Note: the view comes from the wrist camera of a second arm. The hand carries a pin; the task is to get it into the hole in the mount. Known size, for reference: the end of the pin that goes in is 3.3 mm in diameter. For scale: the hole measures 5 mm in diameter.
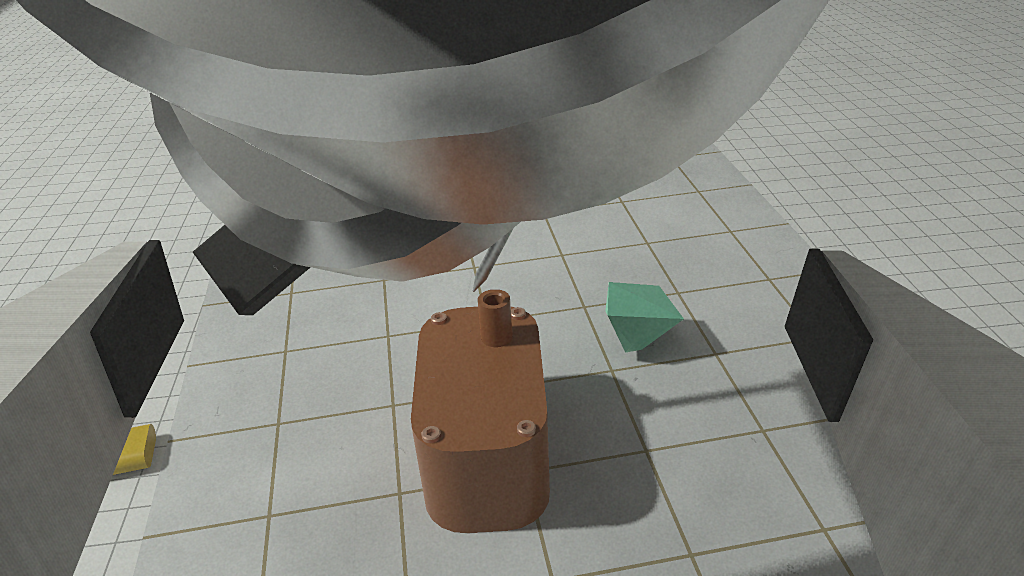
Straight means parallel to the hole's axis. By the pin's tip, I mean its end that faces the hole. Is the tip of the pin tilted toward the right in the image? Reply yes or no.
no

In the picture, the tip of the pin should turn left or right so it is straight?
right

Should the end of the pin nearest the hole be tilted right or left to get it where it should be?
right

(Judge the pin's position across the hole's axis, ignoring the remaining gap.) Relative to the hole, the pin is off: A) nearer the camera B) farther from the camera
A

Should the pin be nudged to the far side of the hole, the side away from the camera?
Yes

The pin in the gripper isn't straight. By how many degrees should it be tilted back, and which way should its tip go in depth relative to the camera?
8°, tip away from the camera

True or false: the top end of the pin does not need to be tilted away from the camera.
True

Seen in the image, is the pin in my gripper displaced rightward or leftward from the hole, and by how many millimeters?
Leftward, 5.3 mm

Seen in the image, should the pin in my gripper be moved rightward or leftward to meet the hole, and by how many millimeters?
Rightward, 5.3 mm

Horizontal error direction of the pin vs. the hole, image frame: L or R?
L
